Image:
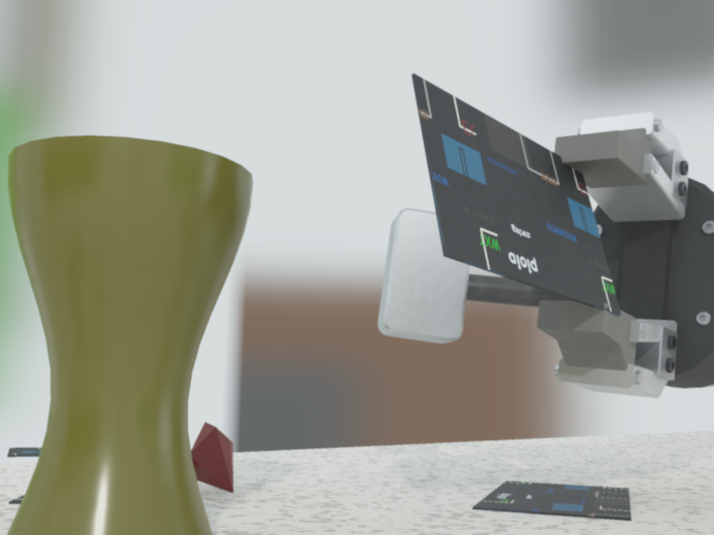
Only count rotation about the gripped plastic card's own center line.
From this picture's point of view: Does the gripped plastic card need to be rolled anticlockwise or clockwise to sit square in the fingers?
clockwise
